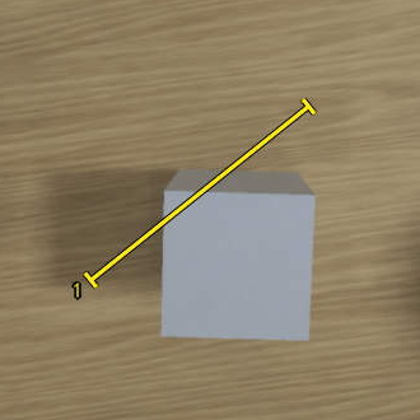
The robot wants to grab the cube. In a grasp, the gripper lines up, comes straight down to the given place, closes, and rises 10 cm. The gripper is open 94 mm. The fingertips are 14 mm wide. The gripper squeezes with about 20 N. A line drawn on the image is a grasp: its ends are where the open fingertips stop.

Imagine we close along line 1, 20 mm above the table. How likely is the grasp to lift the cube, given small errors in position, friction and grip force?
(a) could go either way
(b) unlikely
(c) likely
b
